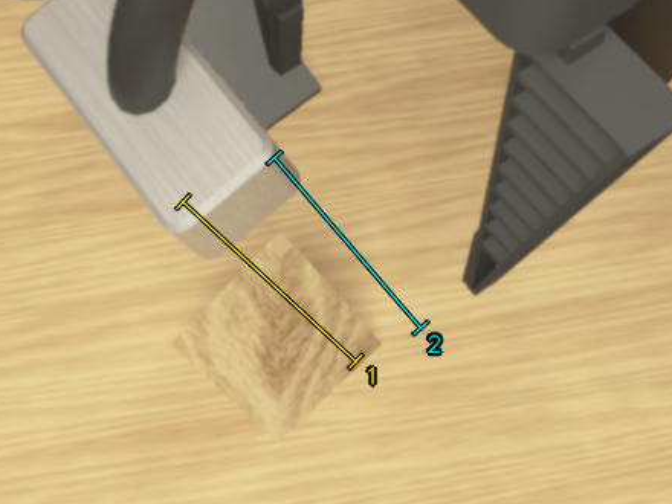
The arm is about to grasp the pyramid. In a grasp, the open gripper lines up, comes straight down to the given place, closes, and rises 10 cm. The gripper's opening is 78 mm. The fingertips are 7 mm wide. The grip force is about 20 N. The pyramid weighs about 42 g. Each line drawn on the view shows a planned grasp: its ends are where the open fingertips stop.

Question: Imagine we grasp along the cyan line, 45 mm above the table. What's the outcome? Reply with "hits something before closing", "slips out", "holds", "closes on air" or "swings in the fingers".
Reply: closes on air
